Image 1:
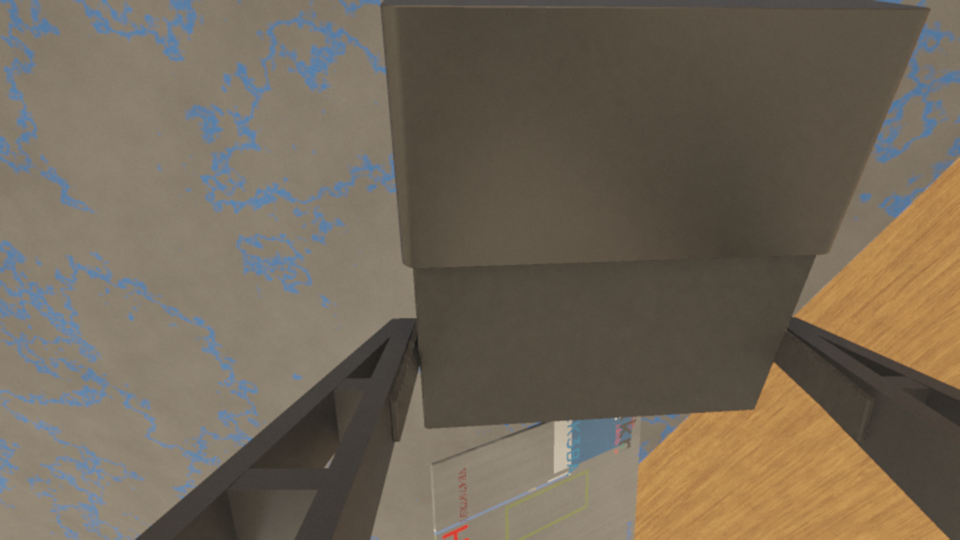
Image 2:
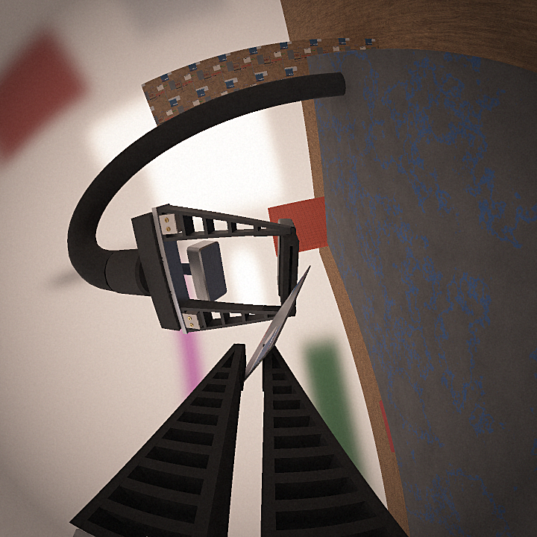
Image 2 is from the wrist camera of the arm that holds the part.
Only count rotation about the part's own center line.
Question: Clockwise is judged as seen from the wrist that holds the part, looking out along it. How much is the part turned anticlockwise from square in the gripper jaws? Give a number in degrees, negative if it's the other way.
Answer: -28

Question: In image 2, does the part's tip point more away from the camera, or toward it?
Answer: away

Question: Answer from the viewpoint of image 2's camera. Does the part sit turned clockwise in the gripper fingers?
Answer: yes

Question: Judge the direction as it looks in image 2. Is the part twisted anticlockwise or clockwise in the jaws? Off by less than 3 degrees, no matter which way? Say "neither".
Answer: clockwise
